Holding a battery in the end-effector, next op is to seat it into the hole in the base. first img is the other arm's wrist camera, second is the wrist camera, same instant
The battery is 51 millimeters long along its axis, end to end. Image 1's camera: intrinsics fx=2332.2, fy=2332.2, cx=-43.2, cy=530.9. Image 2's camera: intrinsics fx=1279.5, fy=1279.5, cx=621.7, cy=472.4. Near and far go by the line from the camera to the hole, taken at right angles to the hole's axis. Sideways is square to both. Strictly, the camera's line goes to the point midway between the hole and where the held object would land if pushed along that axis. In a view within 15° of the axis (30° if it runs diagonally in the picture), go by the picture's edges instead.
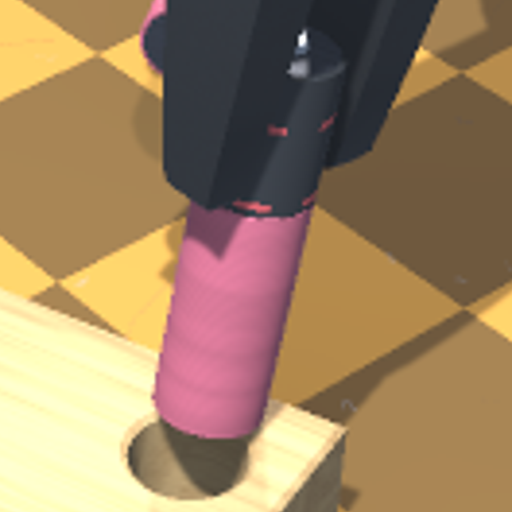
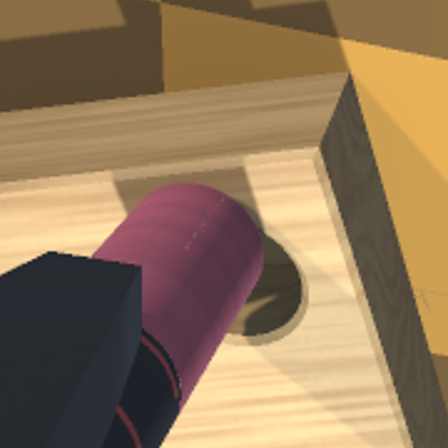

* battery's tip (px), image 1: (207, 406)
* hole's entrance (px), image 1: (188, 452)
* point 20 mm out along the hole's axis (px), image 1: (194, 329)
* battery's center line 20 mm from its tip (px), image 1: (236, 272)
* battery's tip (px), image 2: (197, 245)
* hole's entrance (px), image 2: (232, 284)
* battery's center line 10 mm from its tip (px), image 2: (170, 282)
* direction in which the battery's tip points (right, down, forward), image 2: [-0.01, -0.52, 0.85]
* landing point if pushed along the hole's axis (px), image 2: (202, 235)
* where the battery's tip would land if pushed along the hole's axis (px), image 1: (207, 418)
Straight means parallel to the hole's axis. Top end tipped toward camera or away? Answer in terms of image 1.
away
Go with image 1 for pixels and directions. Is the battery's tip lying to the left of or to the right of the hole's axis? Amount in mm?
right, 2 mm
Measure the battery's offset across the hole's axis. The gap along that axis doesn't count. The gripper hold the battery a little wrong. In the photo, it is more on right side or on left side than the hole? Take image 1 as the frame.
Right side
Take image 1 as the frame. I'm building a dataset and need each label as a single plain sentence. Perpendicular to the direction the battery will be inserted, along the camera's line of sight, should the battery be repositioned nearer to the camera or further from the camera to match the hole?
It should be repositioned nearer to the camera.
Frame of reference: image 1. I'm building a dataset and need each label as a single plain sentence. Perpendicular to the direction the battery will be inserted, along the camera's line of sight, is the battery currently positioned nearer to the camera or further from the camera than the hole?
It is positioned further from the camera.
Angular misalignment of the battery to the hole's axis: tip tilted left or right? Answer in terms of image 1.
left
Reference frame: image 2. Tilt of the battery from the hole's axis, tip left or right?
right
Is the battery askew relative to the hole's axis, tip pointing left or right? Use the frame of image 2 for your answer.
right
